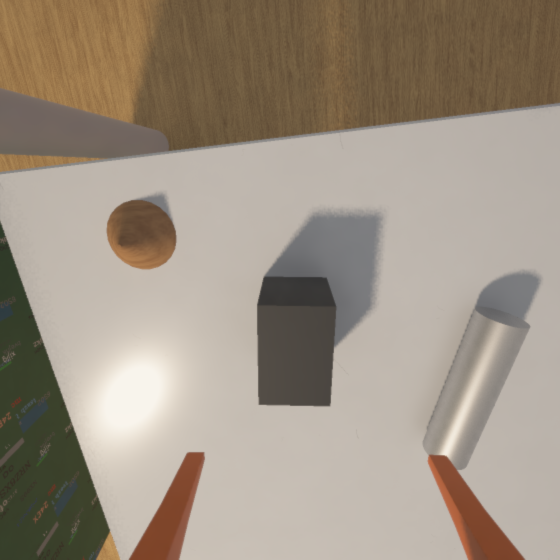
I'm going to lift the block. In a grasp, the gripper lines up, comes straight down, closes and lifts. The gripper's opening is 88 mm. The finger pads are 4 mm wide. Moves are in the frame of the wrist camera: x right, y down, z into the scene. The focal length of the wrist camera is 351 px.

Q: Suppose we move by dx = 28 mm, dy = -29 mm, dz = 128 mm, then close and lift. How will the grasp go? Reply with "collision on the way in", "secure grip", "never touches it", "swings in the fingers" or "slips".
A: collision on the way in

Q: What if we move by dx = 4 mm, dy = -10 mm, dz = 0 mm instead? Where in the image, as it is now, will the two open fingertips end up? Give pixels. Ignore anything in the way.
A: (214, 431) and (437, 433)

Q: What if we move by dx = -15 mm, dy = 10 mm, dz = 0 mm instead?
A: (166, 481) and (388, 484)

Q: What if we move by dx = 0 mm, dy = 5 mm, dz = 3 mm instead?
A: (206, 464) and (425, 466)

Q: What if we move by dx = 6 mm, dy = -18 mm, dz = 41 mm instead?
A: (233, 380) and (406, 381)

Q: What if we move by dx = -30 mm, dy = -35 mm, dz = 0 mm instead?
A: (128, 366) and (350, 368)

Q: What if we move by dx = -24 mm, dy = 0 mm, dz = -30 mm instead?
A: (106, 503) and (390, 507)

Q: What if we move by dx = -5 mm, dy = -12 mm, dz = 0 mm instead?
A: (192, 424) and (415, 426)

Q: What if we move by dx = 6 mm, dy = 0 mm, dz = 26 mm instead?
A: (229, 427) and (418, 429)
